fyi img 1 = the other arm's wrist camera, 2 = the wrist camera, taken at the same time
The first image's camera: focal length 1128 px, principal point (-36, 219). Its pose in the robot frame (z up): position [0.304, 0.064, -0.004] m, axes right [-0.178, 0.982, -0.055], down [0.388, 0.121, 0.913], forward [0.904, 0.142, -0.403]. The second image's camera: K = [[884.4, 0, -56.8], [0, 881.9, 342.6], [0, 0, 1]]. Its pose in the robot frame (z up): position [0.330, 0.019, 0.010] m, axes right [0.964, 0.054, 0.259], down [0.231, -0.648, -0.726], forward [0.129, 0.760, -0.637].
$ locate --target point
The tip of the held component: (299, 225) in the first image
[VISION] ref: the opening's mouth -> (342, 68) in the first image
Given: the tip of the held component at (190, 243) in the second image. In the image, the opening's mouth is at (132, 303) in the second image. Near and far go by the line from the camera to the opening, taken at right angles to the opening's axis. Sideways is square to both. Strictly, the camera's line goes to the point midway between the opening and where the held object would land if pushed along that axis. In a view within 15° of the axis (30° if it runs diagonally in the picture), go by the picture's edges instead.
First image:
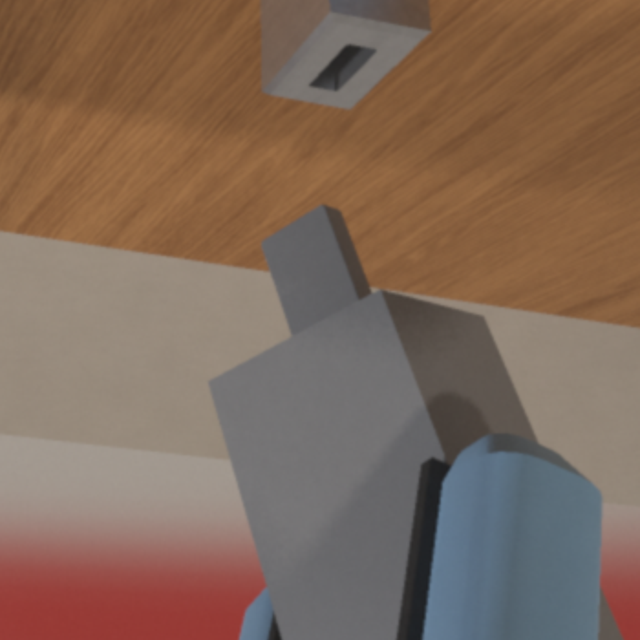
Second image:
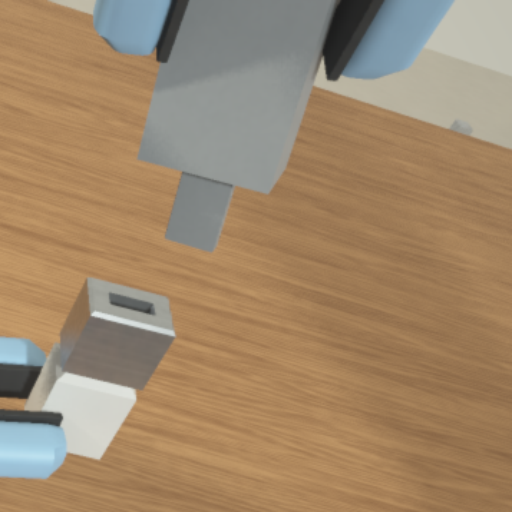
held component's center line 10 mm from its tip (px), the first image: (353, 376)
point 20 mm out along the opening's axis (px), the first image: (356, 366)
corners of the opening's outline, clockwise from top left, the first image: (347, 43), (378, 49), (337, 91), (307, 86)
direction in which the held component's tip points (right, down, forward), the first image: [-0.16, -0.86, 0.49]
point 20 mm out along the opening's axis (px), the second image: (216, 151)
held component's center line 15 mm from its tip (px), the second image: (233, 93)
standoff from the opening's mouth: 11 mm
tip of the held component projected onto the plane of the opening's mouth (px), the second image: (144, 322)
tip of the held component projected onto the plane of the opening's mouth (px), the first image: (295, 70)
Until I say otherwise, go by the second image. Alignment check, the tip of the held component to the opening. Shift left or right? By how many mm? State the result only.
2 mm left
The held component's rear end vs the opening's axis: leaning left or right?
left
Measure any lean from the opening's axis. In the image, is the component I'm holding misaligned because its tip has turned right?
Yes
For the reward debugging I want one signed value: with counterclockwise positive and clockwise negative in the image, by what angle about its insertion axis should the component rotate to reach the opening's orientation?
27°
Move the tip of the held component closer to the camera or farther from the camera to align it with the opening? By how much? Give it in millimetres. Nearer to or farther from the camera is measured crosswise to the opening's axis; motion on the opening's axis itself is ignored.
2 mm farther
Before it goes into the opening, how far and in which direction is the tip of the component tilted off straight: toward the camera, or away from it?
9° toward the camera
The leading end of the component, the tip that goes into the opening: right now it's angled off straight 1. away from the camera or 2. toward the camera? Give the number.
2
